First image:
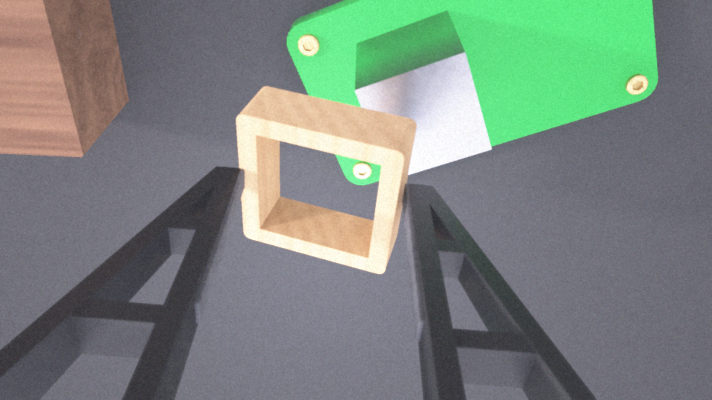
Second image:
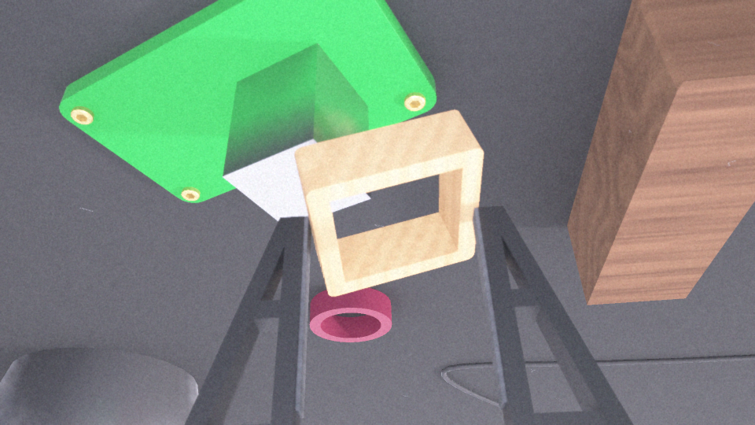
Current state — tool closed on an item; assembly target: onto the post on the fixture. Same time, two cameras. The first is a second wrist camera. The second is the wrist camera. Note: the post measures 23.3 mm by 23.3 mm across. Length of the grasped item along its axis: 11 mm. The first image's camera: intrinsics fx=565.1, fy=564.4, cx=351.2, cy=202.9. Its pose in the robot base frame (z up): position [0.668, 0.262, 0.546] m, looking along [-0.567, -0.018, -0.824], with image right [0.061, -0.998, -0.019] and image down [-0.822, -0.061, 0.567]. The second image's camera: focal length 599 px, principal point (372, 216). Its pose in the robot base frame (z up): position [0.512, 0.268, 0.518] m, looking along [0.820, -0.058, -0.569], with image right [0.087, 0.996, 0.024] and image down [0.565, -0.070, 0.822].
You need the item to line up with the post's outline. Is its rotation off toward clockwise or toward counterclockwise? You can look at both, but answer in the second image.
It's off toward clockwise.

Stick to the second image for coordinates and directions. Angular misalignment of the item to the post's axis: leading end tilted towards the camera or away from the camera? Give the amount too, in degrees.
away, 8 degrees

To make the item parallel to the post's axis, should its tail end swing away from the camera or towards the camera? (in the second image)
away

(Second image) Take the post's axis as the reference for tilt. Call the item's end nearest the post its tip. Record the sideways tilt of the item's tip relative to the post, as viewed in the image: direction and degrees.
Left, 14°

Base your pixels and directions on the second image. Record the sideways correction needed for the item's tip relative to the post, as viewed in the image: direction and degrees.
Right, 14°

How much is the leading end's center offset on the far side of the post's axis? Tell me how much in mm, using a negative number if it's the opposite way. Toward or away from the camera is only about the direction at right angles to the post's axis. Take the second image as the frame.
-11
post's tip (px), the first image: (425, 120)
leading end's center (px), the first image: (333, 166)
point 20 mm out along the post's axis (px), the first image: (434, 169)
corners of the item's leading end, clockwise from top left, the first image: (261, 84), (418, 119), (396, 239), (264, 204)
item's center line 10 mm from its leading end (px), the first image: (317, 195)
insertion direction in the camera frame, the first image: [0.02, -0.57, 0.82]
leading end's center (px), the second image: (382, 187)
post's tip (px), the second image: (298, 188)
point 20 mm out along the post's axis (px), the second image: (294, 267)
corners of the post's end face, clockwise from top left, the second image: (222, 176), (313, 139), (370, 198), (286, 228)
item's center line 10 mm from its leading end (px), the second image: (397, 223)
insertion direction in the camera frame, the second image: [-0.02, -0.82, 0.57]
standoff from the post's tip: 8 mm
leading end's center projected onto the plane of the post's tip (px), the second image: (381, 157)
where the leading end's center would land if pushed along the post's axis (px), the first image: (334, 148)
